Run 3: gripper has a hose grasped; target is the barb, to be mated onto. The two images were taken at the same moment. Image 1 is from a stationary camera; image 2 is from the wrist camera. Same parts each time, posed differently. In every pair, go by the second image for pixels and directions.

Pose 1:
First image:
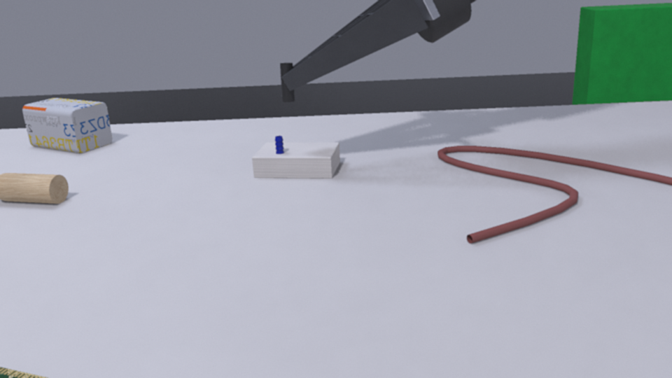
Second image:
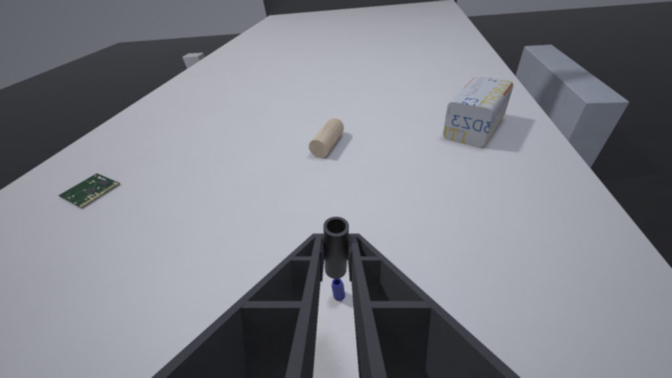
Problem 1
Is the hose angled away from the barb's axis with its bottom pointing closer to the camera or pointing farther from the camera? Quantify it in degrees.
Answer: 2.0° farther
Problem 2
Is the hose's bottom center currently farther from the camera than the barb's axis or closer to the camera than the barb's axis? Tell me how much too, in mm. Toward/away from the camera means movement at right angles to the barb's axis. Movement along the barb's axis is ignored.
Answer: 10.8 mm closer
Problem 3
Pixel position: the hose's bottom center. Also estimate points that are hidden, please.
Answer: (335, 269)
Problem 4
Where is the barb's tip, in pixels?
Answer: (337, 282)

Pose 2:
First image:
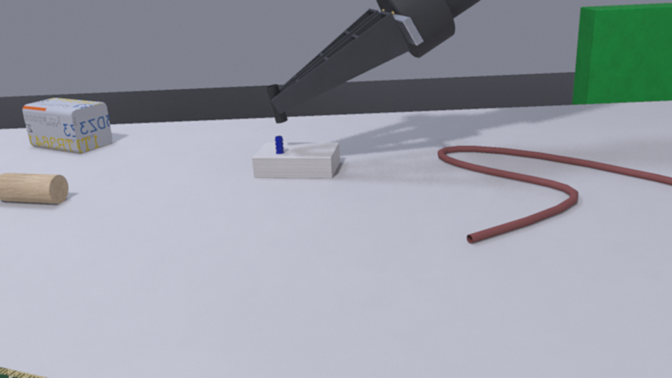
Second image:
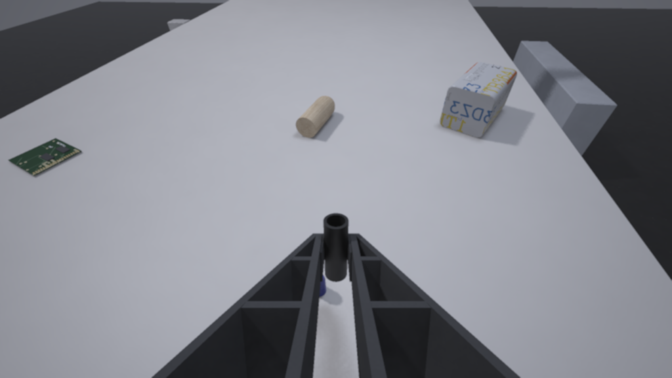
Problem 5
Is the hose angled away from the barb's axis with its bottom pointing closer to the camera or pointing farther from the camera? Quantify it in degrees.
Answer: 11.2° closer
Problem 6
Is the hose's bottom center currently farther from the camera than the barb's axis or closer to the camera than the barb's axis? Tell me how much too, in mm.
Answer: 5.2 mm closer
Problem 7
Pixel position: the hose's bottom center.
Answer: (335, 273)
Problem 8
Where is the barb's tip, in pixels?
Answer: (317, 276)

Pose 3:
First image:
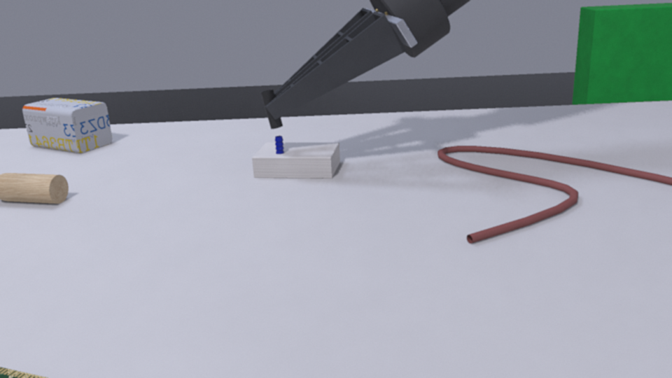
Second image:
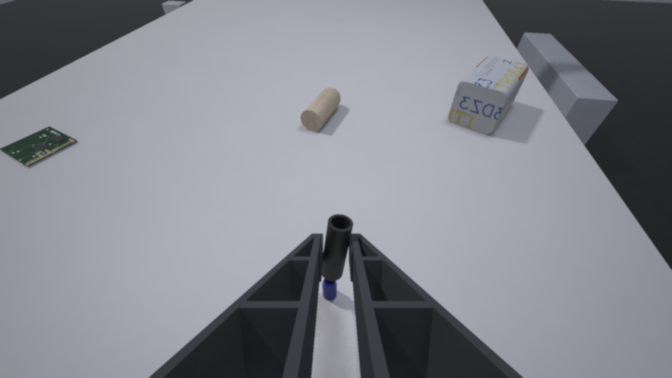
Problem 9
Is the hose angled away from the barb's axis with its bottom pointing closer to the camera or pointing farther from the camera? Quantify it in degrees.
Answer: 10.2° closer
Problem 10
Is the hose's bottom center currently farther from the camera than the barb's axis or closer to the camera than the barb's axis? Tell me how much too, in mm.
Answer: 0.7 mm farther
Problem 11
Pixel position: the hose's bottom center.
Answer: (331, 272)
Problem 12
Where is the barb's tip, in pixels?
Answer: (329, 280)

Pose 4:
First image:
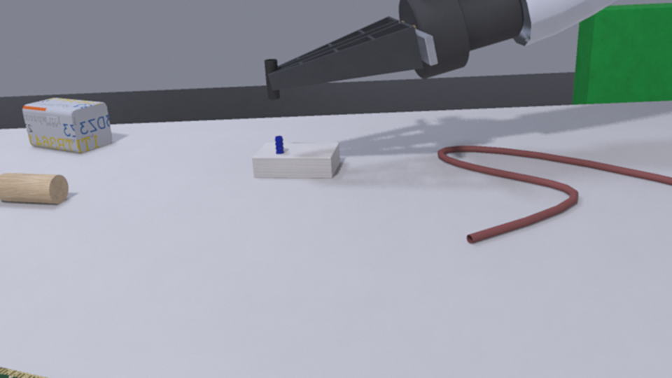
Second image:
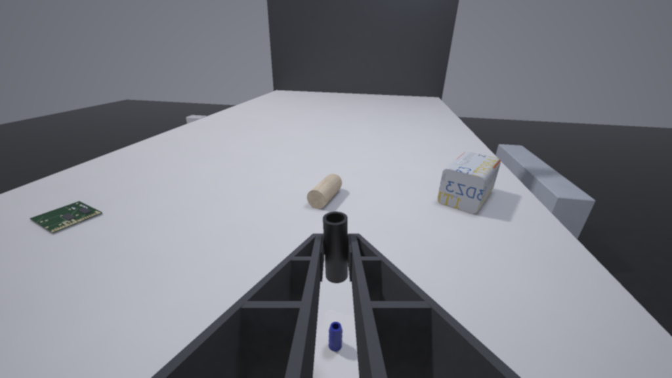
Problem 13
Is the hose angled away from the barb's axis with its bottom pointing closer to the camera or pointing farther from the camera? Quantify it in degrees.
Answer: 0.1° farther
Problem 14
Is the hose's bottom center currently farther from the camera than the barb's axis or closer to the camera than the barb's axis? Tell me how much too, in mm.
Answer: 1.5 mm farther
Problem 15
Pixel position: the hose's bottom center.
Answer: (336, 275)
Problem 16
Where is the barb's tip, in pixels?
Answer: (335, 326)

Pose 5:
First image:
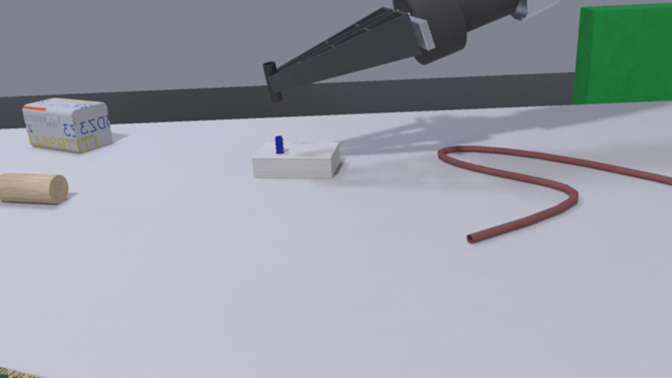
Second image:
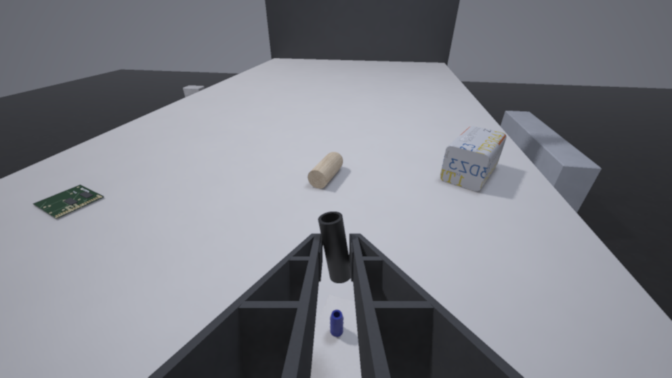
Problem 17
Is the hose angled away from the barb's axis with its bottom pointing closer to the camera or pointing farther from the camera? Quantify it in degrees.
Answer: 7.4° closer
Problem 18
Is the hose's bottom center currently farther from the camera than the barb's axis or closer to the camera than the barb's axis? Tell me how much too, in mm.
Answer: 0.9 mm closer
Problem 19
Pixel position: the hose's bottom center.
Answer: (340, 275)
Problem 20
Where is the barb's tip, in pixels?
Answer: (336, 314)
